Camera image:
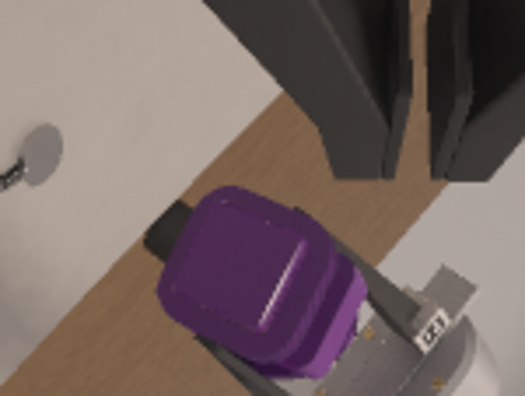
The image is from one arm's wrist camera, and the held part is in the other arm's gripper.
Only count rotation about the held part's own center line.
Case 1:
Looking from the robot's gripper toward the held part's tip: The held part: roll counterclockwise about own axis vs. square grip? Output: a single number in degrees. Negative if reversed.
-12
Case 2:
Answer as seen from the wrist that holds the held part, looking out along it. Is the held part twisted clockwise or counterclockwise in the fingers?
clockwise
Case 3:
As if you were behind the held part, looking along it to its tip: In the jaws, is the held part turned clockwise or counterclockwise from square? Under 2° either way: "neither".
clockwise
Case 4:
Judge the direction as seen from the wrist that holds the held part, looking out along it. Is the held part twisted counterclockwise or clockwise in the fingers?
clockwise
